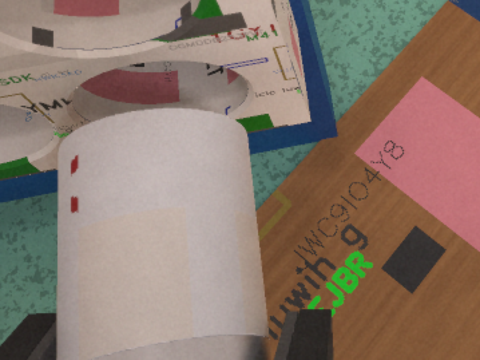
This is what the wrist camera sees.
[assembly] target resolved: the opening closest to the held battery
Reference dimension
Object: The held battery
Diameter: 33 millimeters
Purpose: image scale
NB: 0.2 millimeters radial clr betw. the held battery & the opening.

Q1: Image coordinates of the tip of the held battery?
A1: [156, 144]

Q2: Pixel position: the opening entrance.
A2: [163, 102]

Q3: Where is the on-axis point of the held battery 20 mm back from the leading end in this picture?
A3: [162, 251]

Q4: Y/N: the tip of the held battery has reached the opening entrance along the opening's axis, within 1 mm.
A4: No

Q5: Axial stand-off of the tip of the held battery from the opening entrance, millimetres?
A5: 11.6 mm

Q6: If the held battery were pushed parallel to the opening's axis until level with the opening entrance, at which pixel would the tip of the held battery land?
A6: [153, 88]

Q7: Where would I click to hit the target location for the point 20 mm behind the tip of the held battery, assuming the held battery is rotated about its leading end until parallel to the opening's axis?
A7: [162, 251]

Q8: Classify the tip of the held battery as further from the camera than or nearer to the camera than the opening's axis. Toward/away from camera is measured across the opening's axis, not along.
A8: Nearer

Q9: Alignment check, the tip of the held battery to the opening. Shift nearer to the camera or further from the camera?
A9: Further

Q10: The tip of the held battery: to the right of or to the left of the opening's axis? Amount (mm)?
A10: Left, 1.7 mm

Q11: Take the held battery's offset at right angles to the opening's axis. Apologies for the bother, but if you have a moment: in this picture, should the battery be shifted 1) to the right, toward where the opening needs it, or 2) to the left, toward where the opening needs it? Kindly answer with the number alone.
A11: 1
